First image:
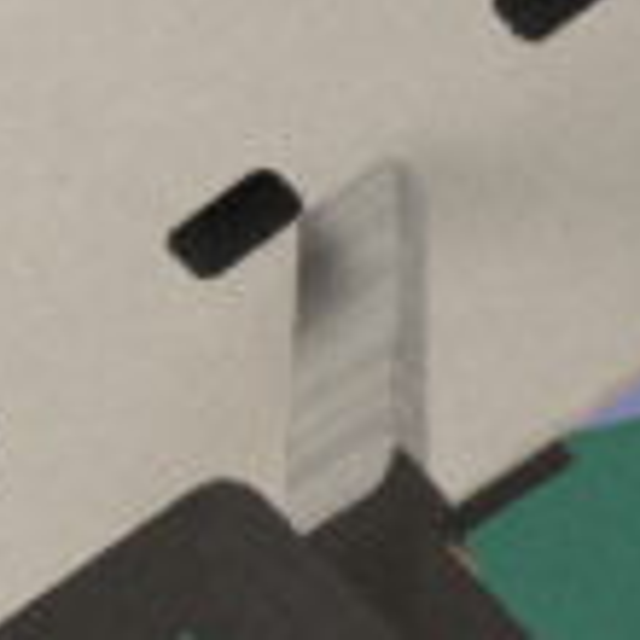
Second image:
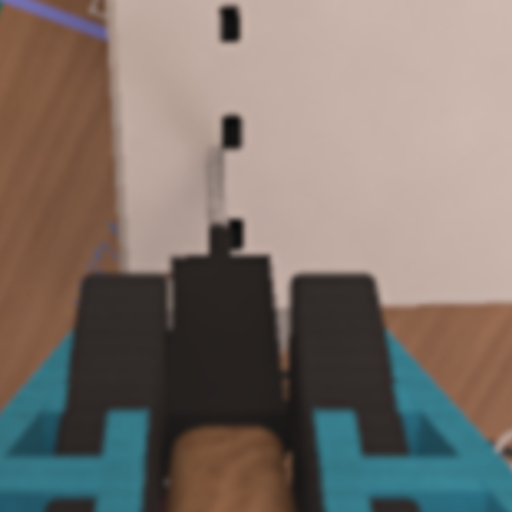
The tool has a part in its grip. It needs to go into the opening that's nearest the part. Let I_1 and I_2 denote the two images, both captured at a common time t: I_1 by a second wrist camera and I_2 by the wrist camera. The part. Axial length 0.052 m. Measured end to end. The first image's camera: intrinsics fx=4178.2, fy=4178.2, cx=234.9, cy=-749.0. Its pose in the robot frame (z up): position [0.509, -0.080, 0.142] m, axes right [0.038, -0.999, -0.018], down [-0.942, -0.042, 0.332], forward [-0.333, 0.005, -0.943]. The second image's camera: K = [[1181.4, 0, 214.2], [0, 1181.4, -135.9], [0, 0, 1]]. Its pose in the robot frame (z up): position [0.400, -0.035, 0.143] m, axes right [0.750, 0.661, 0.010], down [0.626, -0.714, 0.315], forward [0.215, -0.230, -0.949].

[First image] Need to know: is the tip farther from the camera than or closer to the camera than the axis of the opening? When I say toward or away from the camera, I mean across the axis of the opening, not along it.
Closer
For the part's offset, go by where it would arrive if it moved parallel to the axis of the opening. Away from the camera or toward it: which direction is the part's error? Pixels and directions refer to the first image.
Toward the camera.
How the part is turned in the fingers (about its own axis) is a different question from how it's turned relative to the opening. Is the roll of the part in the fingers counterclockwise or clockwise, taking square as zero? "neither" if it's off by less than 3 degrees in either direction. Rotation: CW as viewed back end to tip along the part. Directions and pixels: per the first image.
neither
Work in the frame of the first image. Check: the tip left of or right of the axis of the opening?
Right
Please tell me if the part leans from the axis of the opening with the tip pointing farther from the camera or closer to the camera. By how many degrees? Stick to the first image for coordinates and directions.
0 degrees
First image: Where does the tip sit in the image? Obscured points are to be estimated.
(361,207)
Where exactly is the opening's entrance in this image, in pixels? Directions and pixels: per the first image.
(234,224)
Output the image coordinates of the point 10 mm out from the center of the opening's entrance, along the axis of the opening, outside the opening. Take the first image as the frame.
(227,435)
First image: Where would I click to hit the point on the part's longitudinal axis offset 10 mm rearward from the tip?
(356,418)
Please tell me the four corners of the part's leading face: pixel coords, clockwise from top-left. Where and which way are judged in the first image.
(290,221), (394,150), (433,193), (329,264)
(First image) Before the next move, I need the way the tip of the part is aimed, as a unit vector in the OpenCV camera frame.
[0.04, -0.33, 0.94]
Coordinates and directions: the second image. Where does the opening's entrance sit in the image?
(231,132)
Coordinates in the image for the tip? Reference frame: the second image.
(214,161)
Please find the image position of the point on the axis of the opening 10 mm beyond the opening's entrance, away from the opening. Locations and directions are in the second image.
(234,190)
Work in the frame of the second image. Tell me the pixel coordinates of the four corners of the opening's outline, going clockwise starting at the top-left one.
(221,114), (241,114), (242,149), (222,150)
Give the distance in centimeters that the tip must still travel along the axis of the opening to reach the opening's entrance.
0.02 cm
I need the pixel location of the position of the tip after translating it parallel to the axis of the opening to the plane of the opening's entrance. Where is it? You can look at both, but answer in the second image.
(214,160)
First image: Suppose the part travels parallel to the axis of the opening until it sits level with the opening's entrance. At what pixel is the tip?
(361,203)
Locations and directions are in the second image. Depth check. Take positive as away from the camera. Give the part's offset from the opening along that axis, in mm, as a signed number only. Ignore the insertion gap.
+3.2
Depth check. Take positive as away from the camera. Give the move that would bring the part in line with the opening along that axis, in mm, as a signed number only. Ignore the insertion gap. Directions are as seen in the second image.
-3.2
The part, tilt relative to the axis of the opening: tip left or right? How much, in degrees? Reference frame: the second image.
1 degree left
